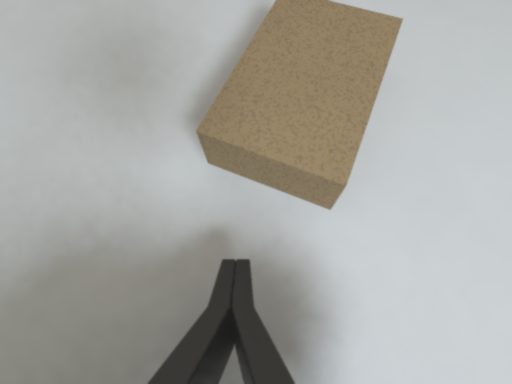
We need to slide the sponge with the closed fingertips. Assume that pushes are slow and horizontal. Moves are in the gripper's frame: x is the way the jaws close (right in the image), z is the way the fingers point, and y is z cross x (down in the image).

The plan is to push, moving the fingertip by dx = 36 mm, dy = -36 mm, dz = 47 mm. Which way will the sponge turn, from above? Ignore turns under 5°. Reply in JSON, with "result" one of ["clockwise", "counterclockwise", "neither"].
{"result": "counterclockwise"}

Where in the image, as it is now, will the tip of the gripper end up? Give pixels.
(318, 146)

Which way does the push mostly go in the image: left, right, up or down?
up

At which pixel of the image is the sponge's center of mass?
(304, 91)
